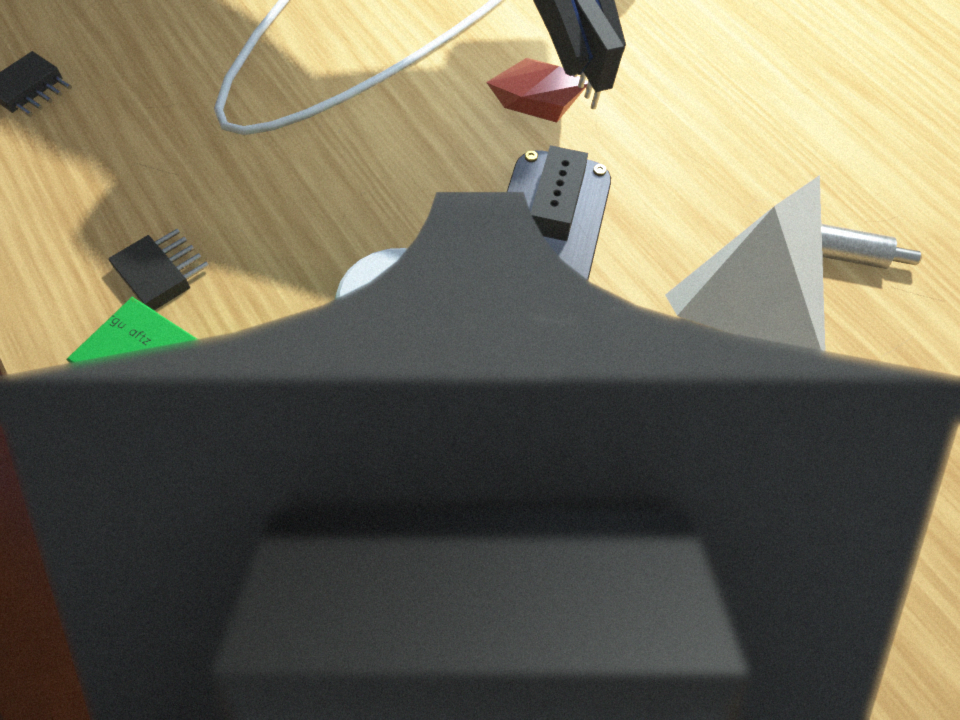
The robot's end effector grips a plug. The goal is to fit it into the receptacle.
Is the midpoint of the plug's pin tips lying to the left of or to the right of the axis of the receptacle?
right
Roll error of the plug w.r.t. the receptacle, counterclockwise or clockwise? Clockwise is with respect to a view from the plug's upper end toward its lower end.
counterclockwise
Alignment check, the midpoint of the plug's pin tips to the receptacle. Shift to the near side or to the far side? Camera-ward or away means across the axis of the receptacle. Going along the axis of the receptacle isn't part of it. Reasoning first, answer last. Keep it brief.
Lower end at (580,85), receptacle at (559,183)
Gap along the axis ≈ 42.0 mm
Pushed straight in, it lands at (567,172)
Its miss has a component of 11.8 px to the far side
Scale that way ≈ 2.01 px/mm
Offset = 11.8 / 2.01 = 5.9 mm
So: near side
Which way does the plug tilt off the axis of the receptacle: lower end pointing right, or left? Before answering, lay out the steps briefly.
Lower end at (580,85)
20 mm back along its center line: (593,37)
If it were straight, that would be at (588,36)
The difference has a component of 4.8 px right
At about 3.19 px/mm, that's 4.8 / 3.19 = 1.5 mm
Its upper end leans asin(1.5 / 20) = 4° that way, so its lower end points left
So: left
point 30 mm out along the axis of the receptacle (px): (568,124)
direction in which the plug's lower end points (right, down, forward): [-0.09, 0.47, 0.88]
